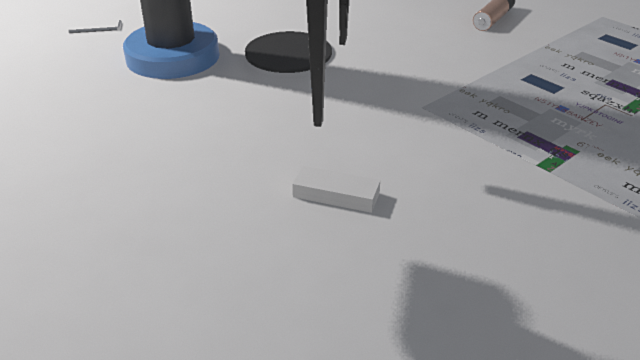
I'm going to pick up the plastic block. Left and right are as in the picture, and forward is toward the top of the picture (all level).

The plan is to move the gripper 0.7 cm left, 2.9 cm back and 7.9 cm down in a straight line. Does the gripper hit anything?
No.
